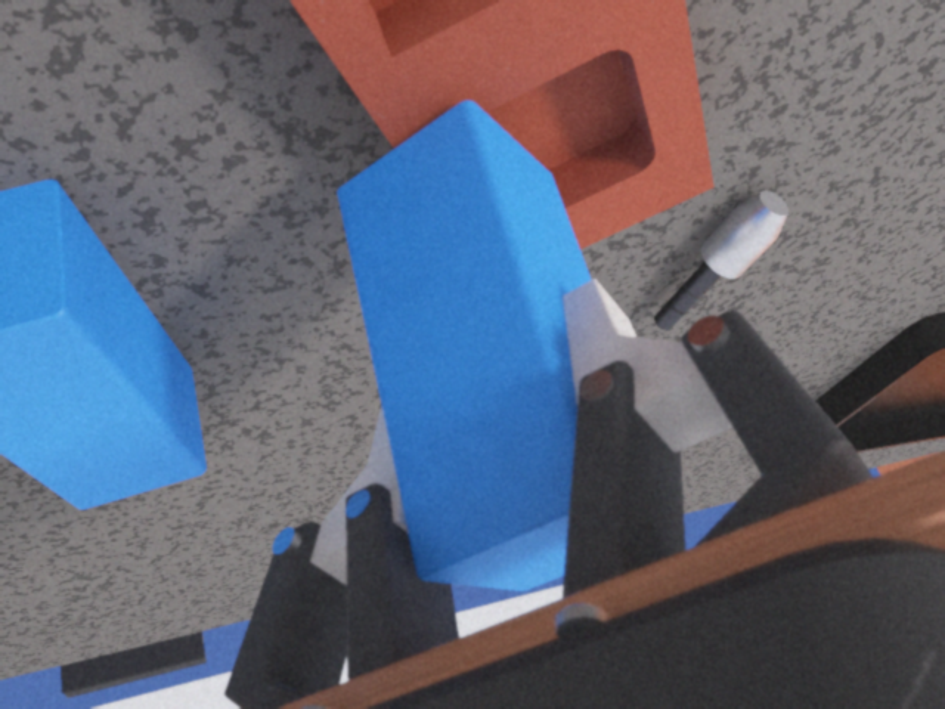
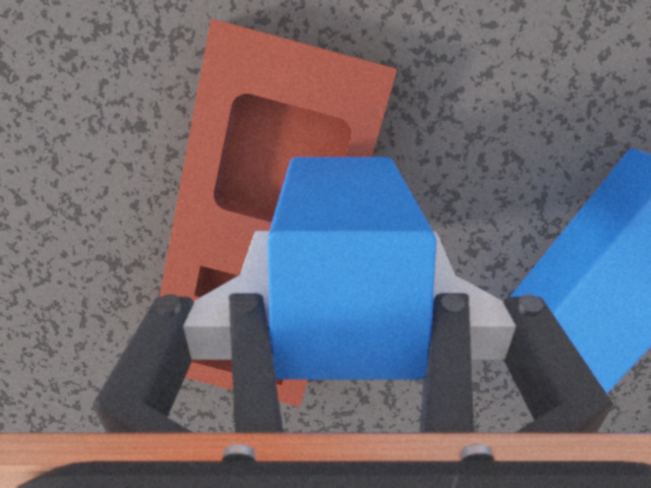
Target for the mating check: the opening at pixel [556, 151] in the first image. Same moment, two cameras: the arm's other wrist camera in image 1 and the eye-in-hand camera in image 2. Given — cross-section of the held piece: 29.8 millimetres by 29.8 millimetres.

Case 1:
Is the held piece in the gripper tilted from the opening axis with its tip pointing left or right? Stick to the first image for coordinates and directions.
right

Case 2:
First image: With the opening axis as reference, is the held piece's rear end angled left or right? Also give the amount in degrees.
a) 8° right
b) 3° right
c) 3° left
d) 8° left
c

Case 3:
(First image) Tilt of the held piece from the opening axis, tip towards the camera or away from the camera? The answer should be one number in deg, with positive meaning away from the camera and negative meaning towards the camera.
0

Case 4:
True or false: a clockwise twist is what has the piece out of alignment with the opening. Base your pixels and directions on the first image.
False

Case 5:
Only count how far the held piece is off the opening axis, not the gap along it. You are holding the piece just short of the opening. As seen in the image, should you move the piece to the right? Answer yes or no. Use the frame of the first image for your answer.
Yes
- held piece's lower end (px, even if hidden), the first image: [447, 183]
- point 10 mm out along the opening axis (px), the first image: [575, 191]
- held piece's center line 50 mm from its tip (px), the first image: [520, 428]
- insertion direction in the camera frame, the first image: [-0.29, -0.82, 0.49]
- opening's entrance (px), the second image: [280, 165]
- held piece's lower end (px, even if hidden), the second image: [341, 206]
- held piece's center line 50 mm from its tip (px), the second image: [347, 269]
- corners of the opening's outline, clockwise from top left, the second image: [234, 89], [355, 122], [324, 236], [210, 206]
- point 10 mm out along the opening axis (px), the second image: [276, 172]
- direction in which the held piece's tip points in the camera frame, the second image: [0.00, -0.32, 0.95]
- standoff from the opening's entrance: 1.2 mm
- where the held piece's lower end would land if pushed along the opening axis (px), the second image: [341, 205]
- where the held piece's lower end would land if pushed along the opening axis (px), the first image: [446, 178]
